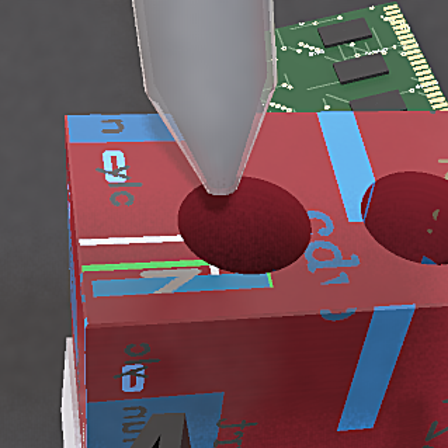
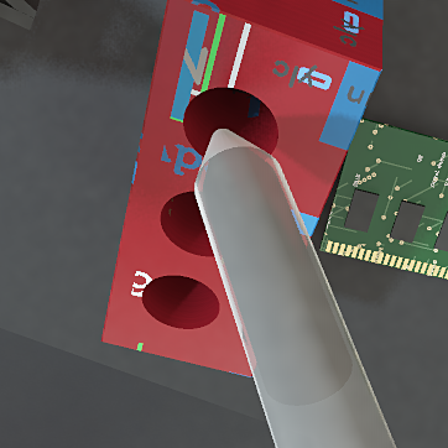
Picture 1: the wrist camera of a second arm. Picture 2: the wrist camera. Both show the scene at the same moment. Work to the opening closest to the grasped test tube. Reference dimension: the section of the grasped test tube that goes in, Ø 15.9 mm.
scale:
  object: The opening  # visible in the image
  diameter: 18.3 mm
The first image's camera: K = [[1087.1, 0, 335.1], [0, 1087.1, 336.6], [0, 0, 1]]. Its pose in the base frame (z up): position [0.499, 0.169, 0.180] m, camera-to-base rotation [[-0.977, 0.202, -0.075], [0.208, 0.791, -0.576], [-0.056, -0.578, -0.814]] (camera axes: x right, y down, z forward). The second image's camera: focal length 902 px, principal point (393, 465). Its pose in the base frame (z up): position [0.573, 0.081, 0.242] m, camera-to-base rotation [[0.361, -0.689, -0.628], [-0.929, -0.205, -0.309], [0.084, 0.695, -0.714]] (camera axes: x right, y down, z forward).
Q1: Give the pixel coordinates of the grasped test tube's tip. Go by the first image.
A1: (221, 187)

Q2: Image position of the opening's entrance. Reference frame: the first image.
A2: (245, 223)

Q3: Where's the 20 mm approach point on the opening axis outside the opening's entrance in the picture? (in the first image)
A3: (262, 110)

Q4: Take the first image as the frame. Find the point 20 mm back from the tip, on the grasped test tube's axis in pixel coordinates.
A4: (206, 36)

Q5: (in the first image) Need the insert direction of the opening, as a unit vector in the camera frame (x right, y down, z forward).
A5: [-0.17, 0.61, 0.78]

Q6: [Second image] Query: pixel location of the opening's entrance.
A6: (231, 129)

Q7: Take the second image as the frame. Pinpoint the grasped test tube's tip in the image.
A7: (222, 138)

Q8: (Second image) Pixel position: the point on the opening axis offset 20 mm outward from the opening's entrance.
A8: (220, 198)

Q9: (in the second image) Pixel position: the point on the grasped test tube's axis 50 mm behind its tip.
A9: (292, 329)

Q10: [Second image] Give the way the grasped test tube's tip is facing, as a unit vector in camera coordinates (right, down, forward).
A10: [-0.32, -0.78, 0.53]

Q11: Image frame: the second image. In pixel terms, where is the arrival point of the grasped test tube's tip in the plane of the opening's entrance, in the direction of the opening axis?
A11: (227, 109)

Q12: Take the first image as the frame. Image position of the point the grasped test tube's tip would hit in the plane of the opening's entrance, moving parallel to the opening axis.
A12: (216, 234)

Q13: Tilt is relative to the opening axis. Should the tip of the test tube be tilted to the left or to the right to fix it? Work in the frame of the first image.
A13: The tip should be tilted to the left.

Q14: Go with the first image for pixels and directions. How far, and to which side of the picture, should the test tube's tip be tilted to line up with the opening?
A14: 11° to the left

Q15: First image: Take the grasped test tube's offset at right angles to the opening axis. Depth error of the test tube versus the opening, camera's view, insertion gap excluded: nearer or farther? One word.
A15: nearer

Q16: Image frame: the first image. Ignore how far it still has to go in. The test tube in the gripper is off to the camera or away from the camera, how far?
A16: To the camera, 3 mm.

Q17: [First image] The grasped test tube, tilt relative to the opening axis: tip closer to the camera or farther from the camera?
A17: closer

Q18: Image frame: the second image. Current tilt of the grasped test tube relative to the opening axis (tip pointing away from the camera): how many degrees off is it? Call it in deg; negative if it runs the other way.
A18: 6

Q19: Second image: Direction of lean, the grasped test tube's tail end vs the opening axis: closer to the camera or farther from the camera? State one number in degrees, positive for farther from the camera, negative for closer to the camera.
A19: -6
